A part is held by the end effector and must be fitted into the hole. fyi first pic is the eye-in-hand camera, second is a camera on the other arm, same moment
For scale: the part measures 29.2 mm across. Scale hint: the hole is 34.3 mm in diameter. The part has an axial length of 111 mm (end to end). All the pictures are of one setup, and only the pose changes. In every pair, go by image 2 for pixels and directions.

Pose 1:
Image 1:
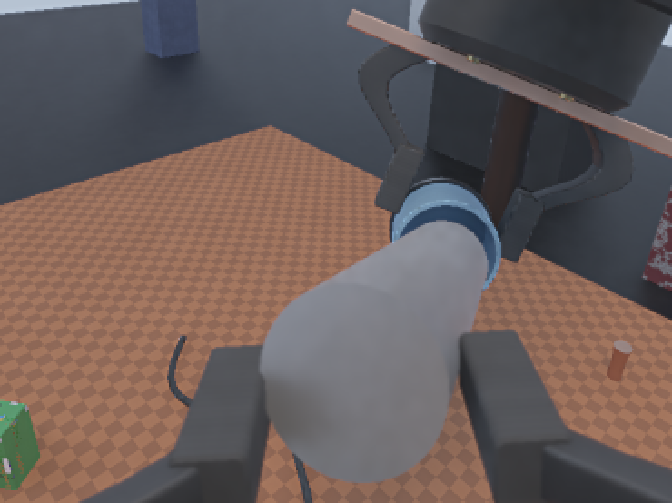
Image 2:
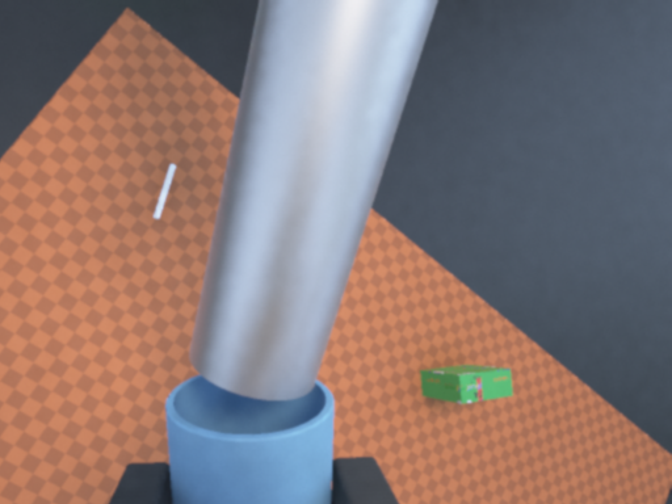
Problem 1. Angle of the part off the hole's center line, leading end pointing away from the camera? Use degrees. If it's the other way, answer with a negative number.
6
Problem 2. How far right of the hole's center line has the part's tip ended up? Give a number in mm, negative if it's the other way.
0.8
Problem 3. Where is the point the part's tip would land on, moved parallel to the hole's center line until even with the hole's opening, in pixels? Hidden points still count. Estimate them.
(253,391)

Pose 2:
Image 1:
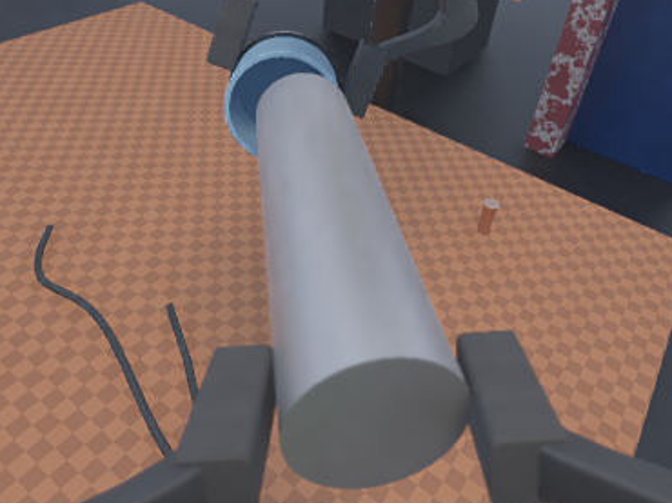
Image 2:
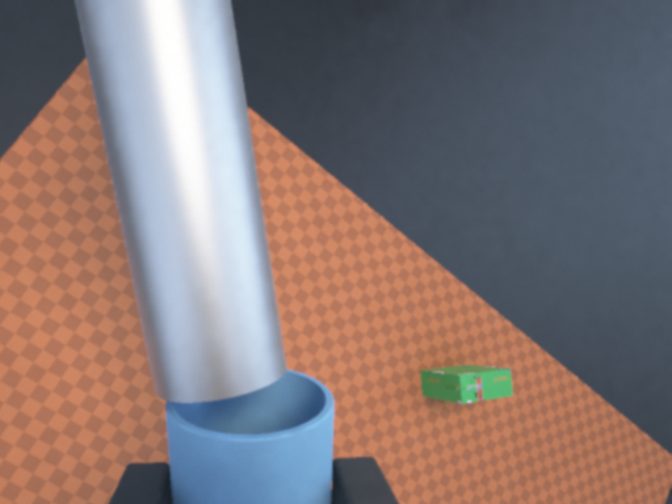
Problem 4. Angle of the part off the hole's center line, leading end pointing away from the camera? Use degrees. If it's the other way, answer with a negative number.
-6
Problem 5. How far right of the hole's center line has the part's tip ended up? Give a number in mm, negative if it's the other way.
-6.2
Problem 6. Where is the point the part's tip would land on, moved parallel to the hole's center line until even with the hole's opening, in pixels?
(222,398)

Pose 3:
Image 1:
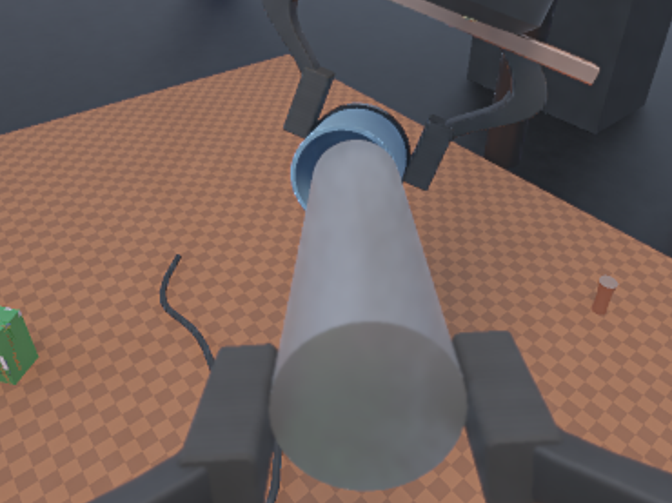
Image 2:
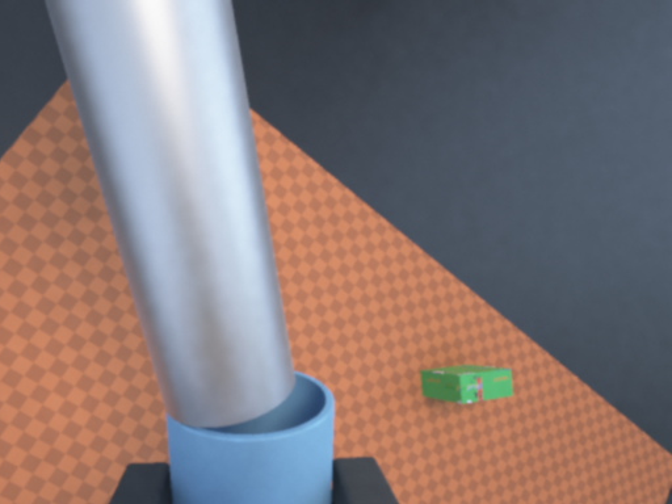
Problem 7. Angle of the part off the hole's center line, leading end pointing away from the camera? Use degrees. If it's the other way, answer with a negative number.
5
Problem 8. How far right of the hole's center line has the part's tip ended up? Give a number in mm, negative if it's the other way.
-4.4
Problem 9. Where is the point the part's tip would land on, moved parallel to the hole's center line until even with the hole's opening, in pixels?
(230,399)

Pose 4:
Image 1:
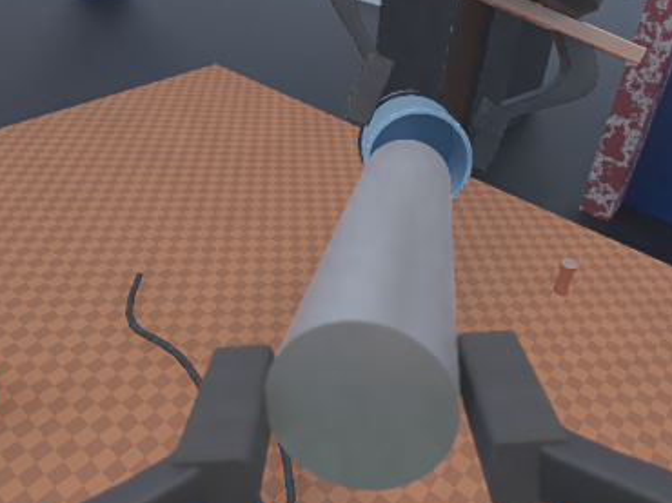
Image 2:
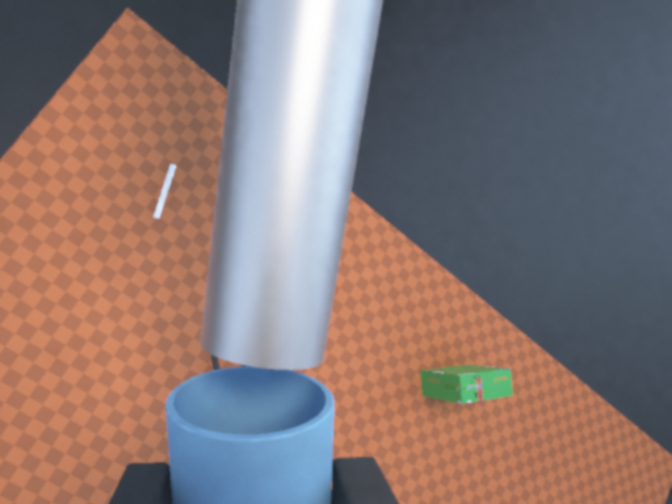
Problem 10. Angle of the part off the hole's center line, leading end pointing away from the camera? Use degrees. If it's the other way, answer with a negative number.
-4
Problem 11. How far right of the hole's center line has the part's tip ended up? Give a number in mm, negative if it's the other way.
3.0
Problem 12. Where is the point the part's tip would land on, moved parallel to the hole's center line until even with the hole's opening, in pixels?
(262,384)
